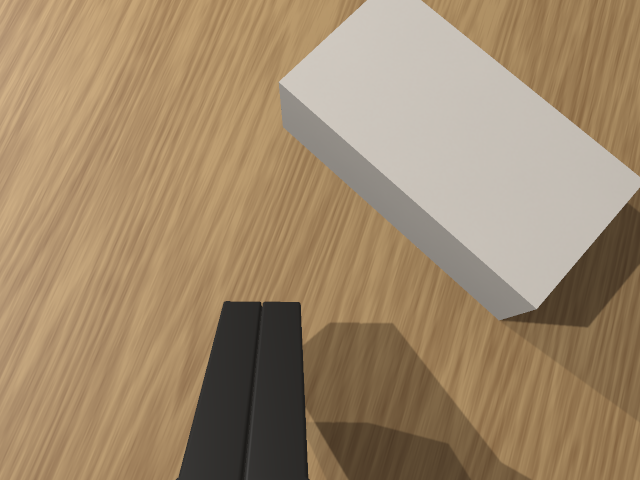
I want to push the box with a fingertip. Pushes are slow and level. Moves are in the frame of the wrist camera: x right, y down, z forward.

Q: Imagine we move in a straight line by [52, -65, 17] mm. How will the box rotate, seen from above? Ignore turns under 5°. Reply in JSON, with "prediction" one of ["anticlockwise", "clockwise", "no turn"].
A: {"prediction": "clockwise"}

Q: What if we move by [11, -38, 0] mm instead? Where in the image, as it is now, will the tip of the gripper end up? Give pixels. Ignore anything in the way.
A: [313, 168]

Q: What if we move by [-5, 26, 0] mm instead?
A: [243, 445]

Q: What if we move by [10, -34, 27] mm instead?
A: [308, 192]
